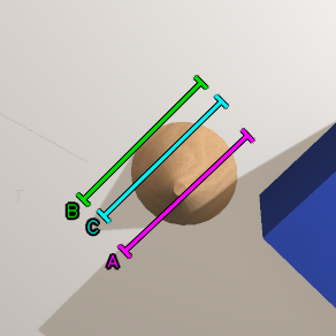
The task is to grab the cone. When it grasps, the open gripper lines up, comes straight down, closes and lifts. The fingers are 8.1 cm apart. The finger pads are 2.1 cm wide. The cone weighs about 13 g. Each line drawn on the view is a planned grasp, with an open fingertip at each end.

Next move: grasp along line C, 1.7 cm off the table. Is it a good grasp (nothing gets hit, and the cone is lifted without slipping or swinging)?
No.
